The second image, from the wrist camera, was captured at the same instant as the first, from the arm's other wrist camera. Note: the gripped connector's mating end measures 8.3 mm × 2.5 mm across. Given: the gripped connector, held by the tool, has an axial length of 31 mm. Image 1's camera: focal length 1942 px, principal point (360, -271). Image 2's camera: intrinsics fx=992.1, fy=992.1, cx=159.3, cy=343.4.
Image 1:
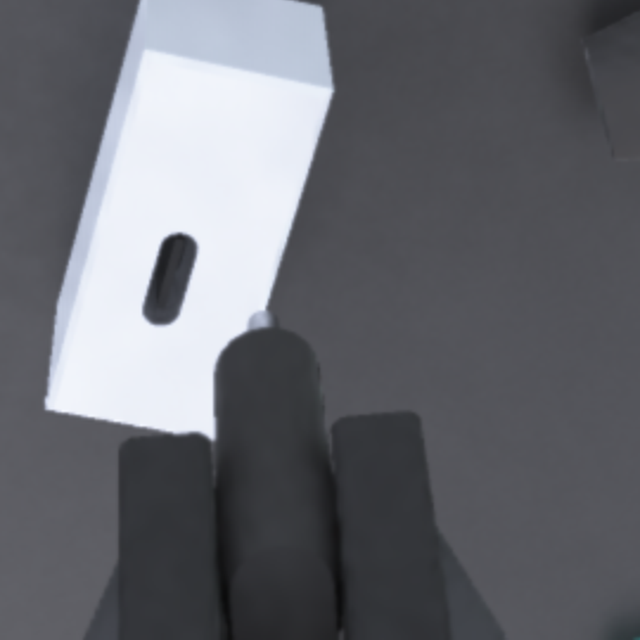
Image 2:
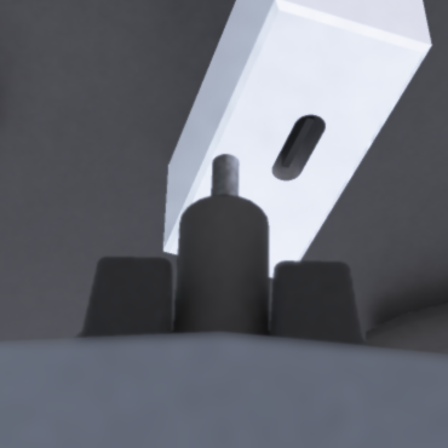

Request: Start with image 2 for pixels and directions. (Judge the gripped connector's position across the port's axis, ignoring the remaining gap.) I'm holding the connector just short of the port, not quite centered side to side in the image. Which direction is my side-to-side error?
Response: Leftward.
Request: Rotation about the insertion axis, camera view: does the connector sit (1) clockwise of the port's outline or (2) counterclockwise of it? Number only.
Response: 2
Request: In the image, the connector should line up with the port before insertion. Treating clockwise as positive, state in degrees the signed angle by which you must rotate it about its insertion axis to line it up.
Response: +18°
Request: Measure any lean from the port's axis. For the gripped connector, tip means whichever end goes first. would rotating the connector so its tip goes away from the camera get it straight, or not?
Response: yes
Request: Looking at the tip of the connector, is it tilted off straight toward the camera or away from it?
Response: Toward
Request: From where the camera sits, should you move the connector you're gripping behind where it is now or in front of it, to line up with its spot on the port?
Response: Behind
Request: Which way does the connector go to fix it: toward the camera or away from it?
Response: Away from the camera, 3.0 mm.
